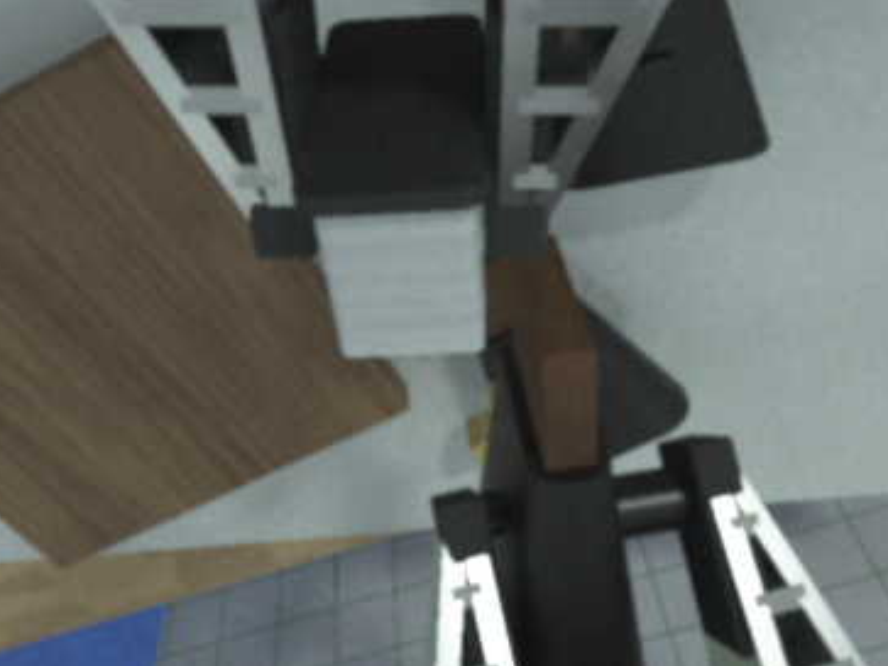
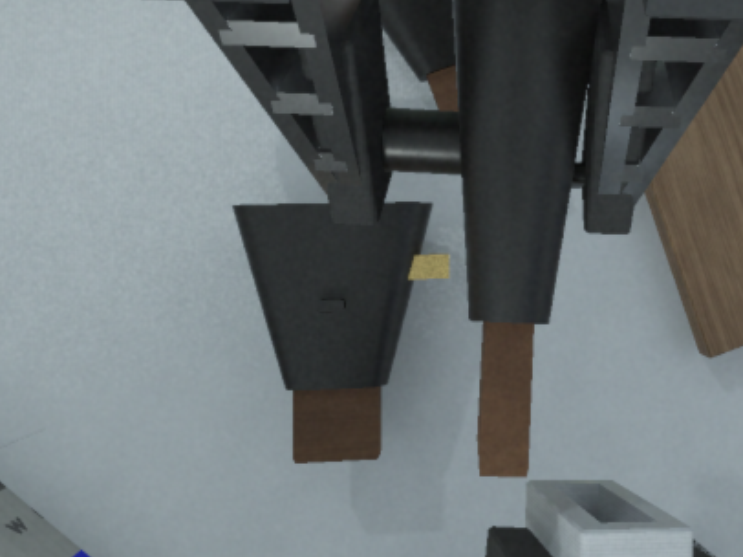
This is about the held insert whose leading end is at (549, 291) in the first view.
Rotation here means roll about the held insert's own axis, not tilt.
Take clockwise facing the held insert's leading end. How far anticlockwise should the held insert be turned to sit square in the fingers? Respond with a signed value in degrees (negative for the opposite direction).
5
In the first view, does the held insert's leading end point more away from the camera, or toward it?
toward
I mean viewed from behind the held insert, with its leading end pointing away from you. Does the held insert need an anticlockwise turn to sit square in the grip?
no
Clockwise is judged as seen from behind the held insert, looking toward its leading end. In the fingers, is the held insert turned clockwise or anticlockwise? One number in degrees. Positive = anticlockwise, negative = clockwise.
5
